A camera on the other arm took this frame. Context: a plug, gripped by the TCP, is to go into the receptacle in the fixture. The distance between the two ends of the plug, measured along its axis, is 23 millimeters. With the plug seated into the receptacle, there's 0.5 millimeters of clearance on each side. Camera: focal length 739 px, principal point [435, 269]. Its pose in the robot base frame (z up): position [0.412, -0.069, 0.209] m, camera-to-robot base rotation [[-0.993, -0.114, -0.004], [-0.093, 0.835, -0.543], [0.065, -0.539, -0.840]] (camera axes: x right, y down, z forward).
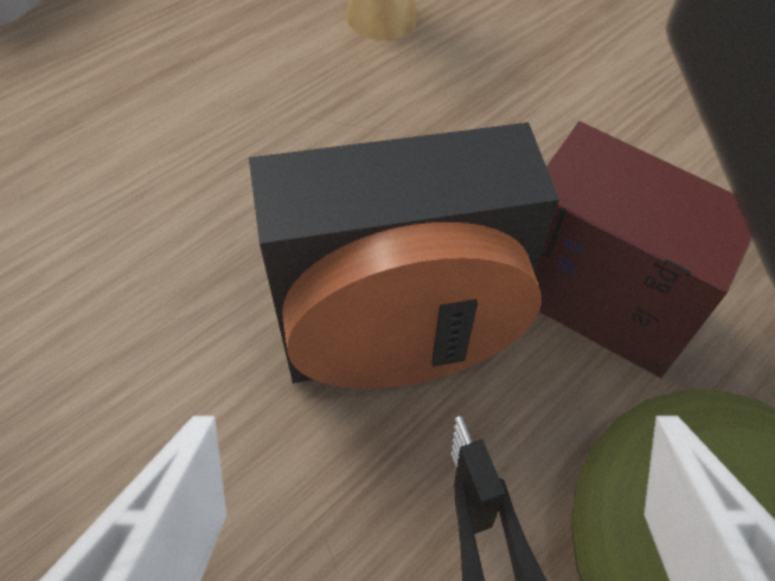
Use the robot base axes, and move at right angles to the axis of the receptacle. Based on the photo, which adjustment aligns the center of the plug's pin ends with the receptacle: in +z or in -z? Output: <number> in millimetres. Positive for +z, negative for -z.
2.6

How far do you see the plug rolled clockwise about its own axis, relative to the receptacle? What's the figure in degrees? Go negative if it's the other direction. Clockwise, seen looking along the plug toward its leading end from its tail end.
-2

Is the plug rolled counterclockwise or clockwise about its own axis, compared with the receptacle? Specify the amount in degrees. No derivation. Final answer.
counterclockwise, 2°

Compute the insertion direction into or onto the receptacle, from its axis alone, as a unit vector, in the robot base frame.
[0.31, -0.95, 0.00]

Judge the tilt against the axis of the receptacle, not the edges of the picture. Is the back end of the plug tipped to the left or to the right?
right

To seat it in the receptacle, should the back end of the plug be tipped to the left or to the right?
left

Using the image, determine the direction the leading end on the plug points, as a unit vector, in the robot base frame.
[0.43, -0.90, -0.02]

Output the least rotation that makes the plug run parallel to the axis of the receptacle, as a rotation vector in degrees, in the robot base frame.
[-1, 0, -7]

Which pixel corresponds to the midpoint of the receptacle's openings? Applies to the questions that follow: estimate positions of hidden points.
[453, 337]

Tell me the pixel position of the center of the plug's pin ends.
[455, 435]

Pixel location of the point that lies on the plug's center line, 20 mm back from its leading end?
[484, 506]

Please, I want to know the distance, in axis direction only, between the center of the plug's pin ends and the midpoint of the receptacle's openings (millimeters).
27.8 mm

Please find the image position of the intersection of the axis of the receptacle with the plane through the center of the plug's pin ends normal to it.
[478, 428]

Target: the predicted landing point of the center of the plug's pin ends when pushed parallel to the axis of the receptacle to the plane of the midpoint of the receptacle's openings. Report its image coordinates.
[432, 345]
